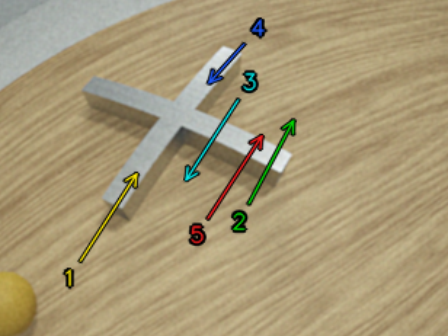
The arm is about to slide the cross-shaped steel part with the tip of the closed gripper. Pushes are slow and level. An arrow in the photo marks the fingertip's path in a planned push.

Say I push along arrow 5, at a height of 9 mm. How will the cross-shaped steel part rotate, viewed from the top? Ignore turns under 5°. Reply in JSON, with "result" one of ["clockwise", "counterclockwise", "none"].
{"result": "counterclockwise"}
